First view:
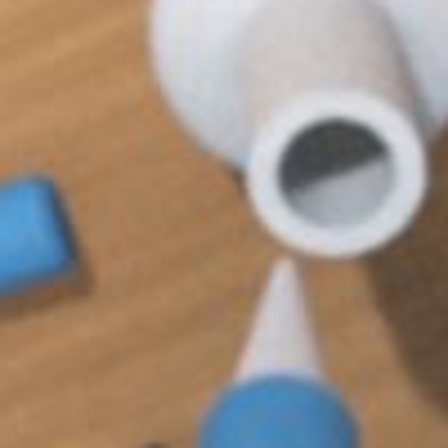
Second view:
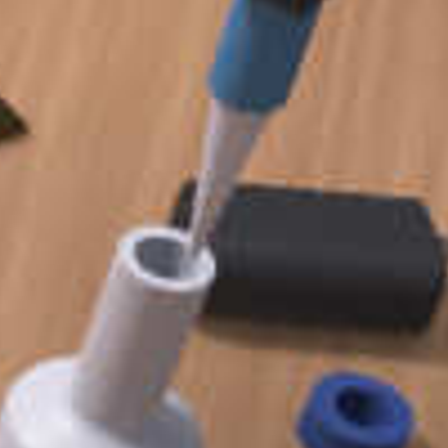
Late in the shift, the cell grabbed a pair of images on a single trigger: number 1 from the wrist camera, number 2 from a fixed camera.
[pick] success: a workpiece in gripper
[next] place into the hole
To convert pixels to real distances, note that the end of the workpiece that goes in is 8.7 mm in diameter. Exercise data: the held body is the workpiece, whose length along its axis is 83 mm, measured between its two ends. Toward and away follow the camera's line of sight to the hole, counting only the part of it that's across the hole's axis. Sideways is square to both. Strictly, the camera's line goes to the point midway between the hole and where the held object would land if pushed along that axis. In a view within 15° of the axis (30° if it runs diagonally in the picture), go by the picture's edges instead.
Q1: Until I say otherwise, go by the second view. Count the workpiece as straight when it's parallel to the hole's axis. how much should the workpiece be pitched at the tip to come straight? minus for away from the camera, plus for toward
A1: +2°
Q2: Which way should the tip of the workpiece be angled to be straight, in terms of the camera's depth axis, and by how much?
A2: Toward the camera, 2°
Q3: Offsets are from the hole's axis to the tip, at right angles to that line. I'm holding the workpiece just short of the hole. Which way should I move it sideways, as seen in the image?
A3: Left.
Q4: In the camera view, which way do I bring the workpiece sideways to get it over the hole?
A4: To the left
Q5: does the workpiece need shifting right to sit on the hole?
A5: no
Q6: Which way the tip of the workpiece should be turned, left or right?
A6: It should be turned to the left.
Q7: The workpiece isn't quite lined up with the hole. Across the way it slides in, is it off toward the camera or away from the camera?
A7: toward
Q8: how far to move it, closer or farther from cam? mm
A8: farther, 6.2 mm
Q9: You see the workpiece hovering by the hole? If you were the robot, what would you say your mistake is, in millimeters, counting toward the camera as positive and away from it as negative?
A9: +6.2 mm
